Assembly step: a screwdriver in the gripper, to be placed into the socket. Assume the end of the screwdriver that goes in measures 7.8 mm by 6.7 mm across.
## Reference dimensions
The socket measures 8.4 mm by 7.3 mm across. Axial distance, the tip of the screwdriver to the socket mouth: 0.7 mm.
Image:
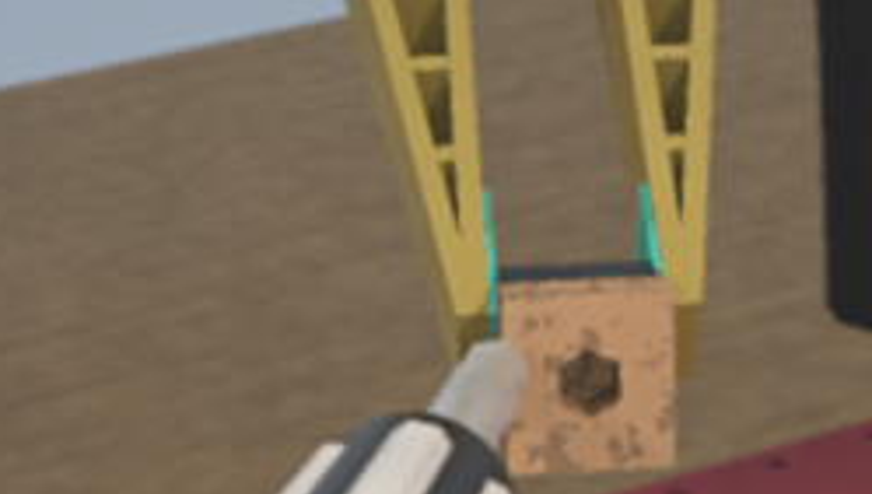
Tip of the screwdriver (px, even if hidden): [496, 369]
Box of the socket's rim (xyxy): [557, 350, 621, 417]
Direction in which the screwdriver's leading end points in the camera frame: [0.13, -0.32, 0.94]
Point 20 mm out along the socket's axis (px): [605, 426]
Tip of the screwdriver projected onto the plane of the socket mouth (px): [496, 368]
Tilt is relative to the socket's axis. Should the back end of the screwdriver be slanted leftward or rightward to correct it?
It should be slanted rightward.
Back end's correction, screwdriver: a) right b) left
a
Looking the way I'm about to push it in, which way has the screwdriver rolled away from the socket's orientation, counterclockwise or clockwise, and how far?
Clockwise, 22°.
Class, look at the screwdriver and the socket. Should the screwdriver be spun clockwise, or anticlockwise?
anticlockwise
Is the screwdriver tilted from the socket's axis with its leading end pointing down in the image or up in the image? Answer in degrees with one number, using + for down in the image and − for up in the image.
0
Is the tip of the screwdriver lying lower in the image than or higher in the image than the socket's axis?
Higher
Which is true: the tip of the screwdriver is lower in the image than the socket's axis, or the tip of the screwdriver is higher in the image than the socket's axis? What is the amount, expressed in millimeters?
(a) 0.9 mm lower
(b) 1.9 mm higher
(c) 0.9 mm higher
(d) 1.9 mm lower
b
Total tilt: 9°
